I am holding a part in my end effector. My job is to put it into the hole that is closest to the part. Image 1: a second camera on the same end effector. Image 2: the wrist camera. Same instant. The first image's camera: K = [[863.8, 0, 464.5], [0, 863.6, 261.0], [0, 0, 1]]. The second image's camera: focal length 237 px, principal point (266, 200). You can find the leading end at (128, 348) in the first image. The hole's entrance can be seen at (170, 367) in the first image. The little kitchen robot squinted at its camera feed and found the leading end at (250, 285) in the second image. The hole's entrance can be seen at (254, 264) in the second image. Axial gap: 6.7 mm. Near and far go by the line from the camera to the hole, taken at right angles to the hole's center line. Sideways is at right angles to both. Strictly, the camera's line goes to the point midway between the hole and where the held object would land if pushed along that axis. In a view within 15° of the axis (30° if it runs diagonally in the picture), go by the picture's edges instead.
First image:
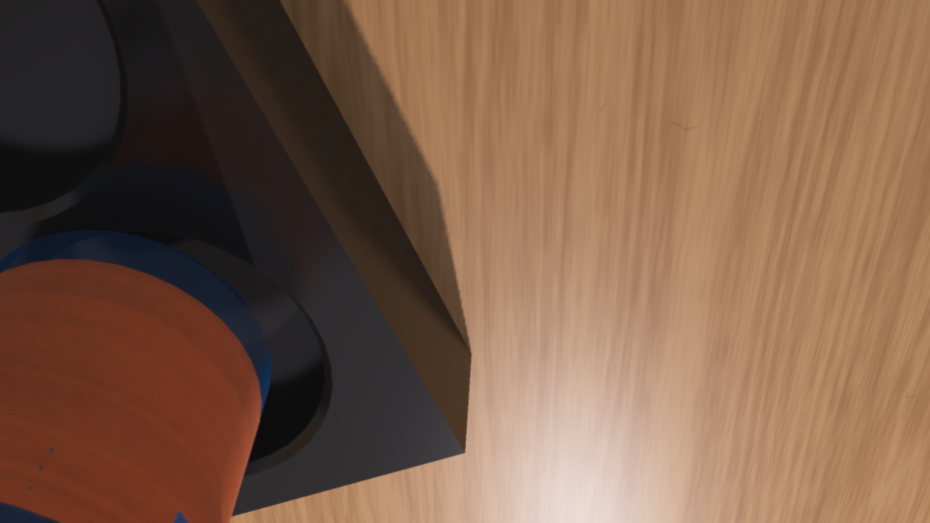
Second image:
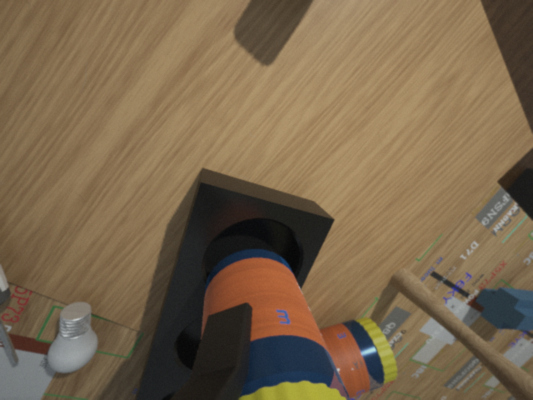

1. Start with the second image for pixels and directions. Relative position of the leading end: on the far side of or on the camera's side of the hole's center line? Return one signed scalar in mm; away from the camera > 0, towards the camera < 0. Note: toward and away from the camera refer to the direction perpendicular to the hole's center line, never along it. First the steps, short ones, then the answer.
The second image: leading end at (250, 285), hole at (254, 264)
The first image: leading end at (128, 348), hole at (170, 367)
Let g be the gap along the axis, d the offset away from the second image's camera, and s the offset to the right in the second image
s ≈ -6.1 mm
In the second image it looks 11.2 mm out along the axis: 0.61 g + 0.79 d + 0.02 s = 11.2
In the first image it looks -8.6 mm across the axis (right is positive): -1.0 d - 0.09 s = -8.6
Solving: g = 6.7 mm, d = 9.1 mm
Final answer: +9.1
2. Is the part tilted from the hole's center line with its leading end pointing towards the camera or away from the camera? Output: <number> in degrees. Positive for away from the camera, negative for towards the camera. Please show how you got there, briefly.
If it were straight, the part would be seen about 42° from end-on
It's seen about 40° from end-on
Its tail end leans 42 - 40 = 2° towards the camera, so its leading end points away from the camera
Final answer: +2
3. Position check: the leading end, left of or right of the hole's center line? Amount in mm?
left, 6.1 mm
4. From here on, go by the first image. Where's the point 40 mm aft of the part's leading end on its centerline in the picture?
(41, 511)
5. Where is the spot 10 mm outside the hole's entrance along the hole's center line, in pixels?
(153, 400)
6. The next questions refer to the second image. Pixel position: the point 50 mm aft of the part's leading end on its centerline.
(264, 361)
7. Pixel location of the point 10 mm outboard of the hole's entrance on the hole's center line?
(257, 274)
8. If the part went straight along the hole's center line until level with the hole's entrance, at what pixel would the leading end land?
(248, 278)
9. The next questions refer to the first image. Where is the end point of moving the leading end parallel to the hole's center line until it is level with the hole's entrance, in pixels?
(140, 327)
